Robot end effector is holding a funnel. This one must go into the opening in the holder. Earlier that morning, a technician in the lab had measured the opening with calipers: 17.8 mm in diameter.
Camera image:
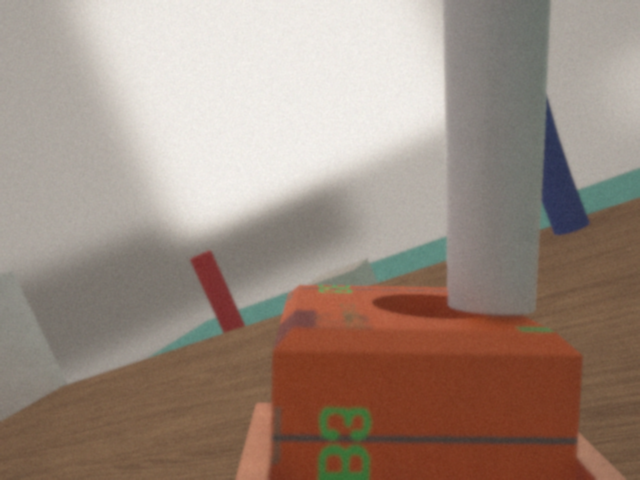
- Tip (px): x=490, y=306
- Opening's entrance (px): x=430, y=304
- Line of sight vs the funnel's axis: 80°
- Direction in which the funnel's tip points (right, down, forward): [0.00, 1.00, 0.03]
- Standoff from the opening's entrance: 0.08 cm
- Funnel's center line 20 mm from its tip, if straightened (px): x=497, y=165
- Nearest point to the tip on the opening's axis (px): x=430, y=299
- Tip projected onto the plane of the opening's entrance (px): x=490, y=311

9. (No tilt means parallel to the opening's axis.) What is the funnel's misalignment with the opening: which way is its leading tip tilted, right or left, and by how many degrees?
Right, 2 degrees

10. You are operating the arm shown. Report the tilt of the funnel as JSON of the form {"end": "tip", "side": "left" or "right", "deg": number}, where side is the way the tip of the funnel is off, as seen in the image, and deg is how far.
{"end": "tip", "side": "right", "deg": 2}

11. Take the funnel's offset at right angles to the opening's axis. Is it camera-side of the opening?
Yes.

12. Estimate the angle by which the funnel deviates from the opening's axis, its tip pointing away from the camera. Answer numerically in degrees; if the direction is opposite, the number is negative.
-1
